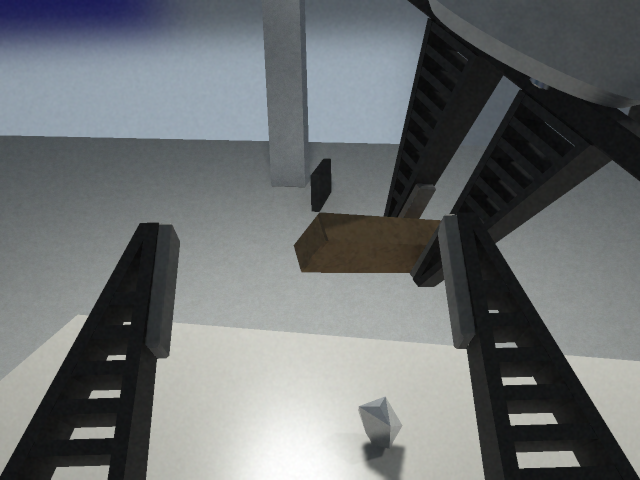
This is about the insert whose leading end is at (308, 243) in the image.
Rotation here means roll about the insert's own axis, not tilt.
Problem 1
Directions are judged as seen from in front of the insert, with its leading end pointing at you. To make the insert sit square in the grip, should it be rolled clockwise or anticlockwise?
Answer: anticlockwise
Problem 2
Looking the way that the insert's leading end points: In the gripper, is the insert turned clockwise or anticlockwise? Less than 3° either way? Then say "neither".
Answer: anticlockwise
